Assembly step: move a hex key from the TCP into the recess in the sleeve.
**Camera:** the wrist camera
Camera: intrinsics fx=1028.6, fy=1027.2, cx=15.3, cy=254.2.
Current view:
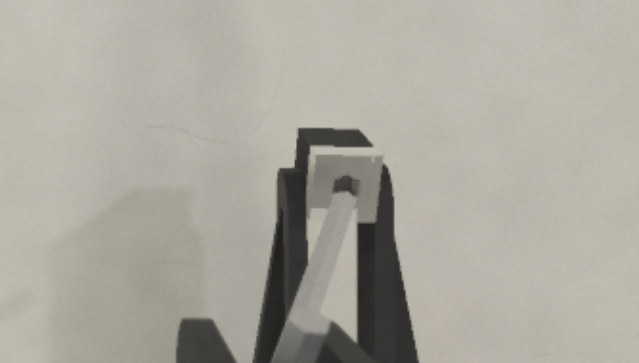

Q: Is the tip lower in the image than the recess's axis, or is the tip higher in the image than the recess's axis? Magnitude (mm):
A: higher, 0.3 mm
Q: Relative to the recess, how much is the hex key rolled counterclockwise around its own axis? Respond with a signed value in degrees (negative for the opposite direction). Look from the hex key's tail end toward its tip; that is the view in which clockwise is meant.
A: -12
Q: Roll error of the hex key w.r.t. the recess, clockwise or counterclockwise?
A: clockwise
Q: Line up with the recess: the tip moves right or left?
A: right
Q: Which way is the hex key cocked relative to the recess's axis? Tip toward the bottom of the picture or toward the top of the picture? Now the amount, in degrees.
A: up, 11 deg
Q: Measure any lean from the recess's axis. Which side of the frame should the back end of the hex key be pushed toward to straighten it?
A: Right
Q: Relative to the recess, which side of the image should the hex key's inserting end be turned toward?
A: Left
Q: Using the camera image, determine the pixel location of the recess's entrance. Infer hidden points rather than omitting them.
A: (345, 189)
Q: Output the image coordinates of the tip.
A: (343, 201)
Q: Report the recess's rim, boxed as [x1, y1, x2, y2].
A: [333, 176, 358, 201]
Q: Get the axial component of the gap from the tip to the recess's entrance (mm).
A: 9.2 mm
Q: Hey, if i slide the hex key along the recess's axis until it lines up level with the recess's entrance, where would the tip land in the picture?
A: (334, 187)
